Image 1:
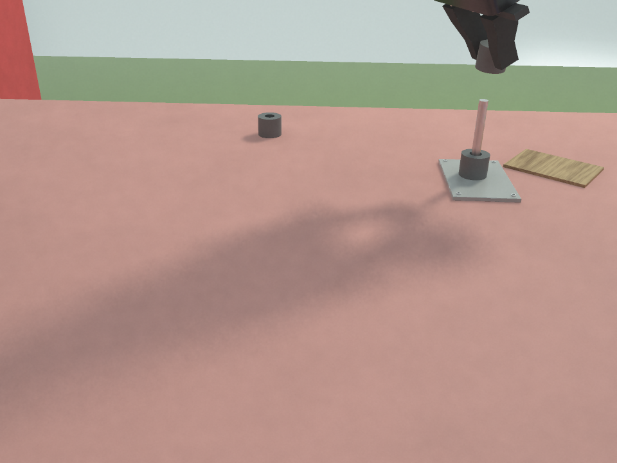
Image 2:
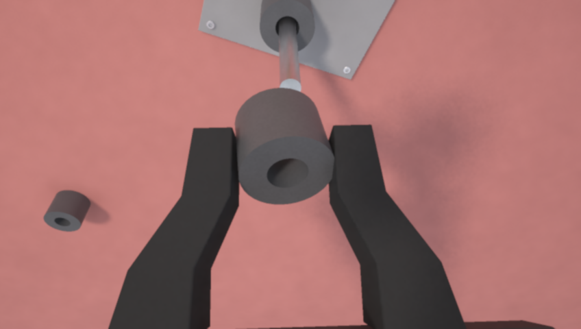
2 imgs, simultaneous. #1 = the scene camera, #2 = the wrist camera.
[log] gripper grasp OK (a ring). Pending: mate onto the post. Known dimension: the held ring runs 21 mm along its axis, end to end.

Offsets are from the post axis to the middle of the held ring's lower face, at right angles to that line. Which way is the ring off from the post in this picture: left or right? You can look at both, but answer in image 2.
left
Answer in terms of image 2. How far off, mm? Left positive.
4.6 mm
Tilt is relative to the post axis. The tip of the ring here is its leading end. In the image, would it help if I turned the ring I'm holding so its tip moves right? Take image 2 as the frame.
Yes
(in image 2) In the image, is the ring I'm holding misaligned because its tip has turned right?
No
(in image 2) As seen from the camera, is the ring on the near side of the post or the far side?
near
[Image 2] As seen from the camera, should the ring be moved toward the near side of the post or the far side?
far
